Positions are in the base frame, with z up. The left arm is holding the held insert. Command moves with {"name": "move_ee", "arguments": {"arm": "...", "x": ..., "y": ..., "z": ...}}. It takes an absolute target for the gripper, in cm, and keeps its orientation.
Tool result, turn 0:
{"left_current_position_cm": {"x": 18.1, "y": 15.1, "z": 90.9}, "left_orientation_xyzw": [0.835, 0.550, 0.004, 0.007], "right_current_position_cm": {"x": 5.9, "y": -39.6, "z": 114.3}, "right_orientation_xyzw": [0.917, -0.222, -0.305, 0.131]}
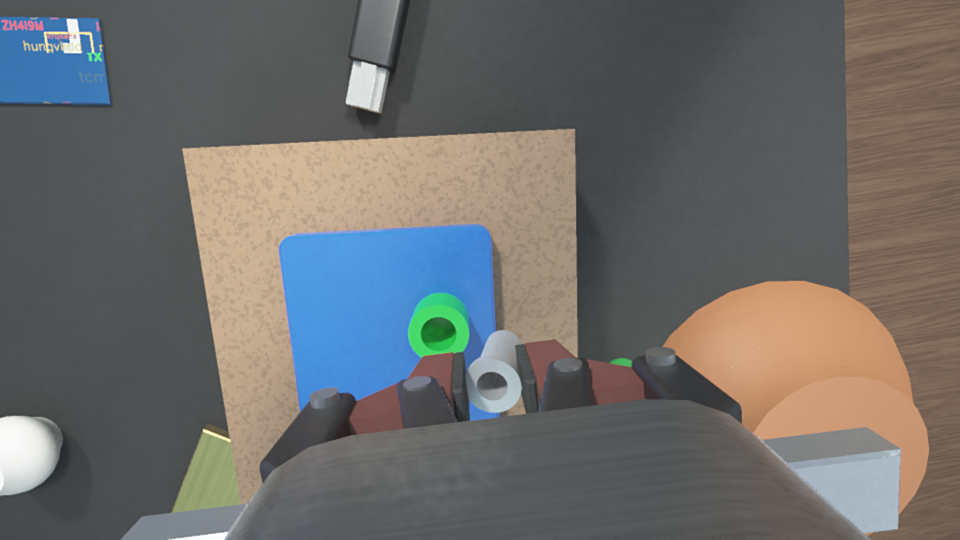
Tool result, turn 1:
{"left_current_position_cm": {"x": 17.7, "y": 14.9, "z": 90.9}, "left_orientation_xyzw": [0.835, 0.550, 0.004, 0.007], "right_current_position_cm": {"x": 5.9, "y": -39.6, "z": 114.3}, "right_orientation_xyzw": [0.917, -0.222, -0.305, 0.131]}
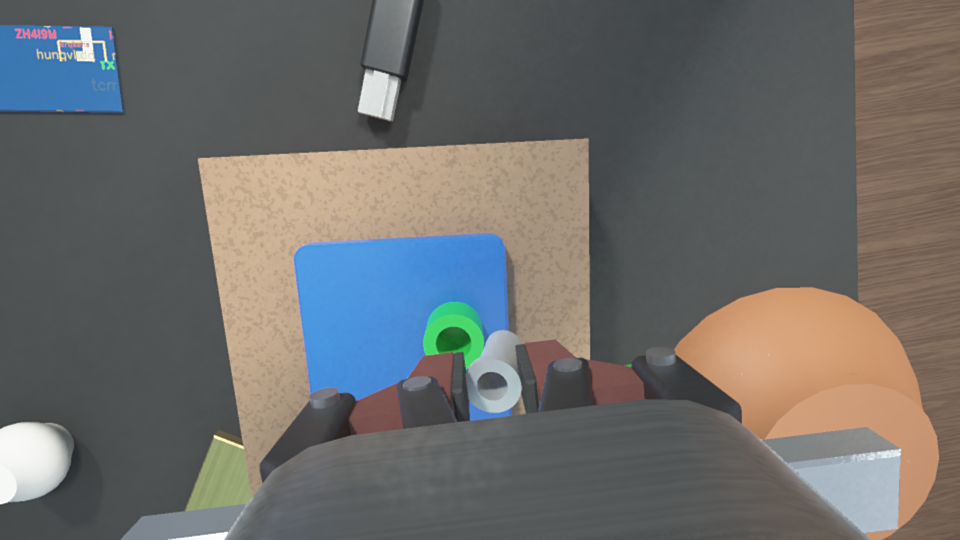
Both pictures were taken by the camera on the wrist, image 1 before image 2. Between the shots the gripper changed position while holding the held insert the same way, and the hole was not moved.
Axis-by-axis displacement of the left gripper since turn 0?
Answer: {"x": -0.4, "y": -0.2, "z": 0.0}
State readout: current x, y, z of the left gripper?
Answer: {"x": 17.7, "y": 14.9, "z": 90.9}
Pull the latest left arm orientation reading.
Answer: [0.835, 0.550, 0.004, 0.007]
